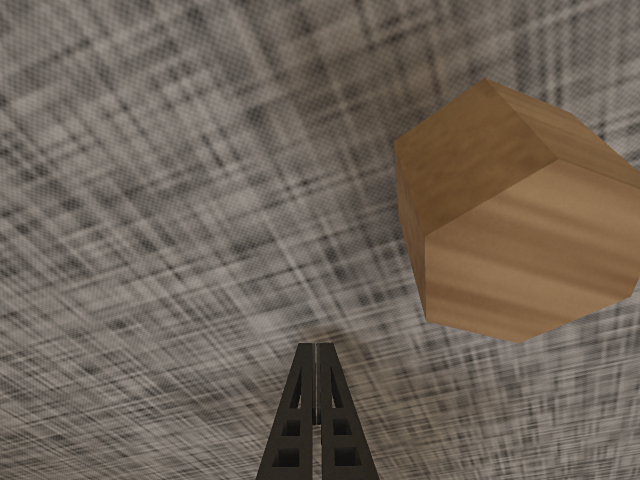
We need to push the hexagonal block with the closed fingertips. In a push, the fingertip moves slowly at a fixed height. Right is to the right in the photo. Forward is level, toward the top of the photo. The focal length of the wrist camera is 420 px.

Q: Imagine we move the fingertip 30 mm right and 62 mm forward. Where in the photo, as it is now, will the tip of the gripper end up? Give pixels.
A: (462, 166)

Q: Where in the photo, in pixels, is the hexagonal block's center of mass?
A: (501, 212)

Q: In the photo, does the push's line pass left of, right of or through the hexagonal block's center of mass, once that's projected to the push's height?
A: Left of it

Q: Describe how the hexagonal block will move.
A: It slides, and turns clockwise by about 25° (seen from above).
